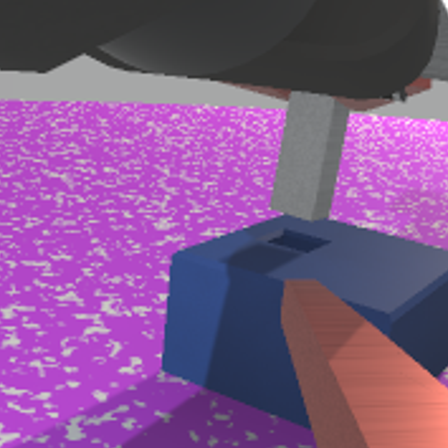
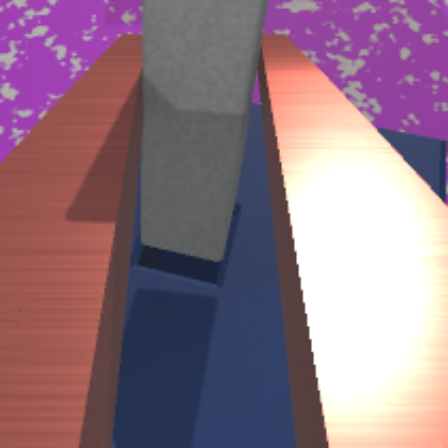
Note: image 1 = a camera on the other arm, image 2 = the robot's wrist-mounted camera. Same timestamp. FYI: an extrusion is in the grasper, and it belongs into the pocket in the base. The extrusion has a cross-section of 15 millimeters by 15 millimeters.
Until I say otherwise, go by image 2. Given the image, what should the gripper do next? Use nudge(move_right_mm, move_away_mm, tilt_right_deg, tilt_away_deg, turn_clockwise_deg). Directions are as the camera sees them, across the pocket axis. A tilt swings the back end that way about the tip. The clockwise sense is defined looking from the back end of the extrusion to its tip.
nudge(-0.7, 1.6, -4, -3, 2)
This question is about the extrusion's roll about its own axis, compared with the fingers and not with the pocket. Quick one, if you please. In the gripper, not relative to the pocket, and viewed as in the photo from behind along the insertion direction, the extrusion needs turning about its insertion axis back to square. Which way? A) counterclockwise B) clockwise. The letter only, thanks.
A
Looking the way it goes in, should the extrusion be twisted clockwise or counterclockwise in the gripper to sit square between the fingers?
It should be twisted counterclockwise in the gripper.
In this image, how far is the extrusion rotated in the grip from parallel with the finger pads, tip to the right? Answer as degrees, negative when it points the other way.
-3.7
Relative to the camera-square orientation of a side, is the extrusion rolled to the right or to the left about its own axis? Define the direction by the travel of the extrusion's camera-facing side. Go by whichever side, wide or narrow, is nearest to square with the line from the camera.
left
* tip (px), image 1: [299, 212]
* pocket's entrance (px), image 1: [294, 240]
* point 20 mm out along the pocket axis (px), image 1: [302, 178]
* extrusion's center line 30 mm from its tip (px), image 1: [317, 117]
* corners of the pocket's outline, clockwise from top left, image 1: [261, 238], [284, 230], [326, 241], [305, 250]
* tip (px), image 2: [189, 217]
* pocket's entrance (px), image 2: [186, 234]
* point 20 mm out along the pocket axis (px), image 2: [184, 179]
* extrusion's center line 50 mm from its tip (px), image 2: [208, 11]
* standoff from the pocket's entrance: 10 mm
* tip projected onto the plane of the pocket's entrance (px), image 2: [190, 242]
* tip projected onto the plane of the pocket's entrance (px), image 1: [295, 241]
